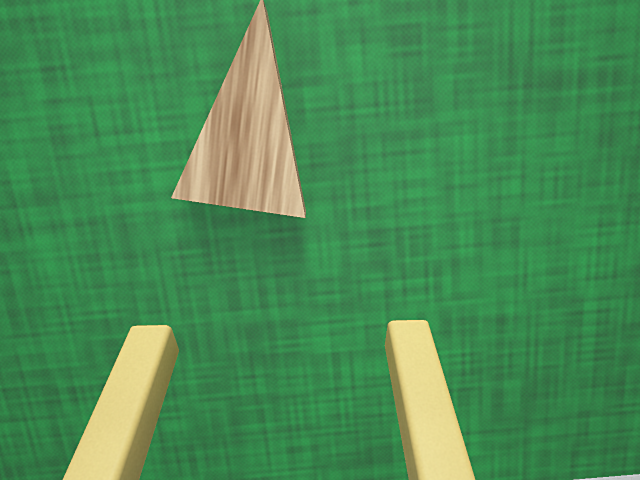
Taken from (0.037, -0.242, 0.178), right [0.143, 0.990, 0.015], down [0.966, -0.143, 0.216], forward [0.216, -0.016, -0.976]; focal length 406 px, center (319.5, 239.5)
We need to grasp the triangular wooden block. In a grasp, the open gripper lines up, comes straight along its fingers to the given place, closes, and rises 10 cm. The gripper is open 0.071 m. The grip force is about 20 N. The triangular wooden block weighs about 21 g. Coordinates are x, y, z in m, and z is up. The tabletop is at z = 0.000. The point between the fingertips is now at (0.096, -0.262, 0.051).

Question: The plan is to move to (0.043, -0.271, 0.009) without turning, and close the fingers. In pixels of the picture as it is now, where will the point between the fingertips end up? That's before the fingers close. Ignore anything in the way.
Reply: (245, 174)

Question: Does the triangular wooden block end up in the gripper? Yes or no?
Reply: Yes

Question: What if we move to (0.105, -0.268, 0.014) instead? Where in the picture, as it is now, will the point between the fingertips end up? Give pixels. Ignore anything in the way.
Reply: (277, 317)

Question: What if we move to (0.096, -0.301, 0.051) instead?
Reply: (169, 351)
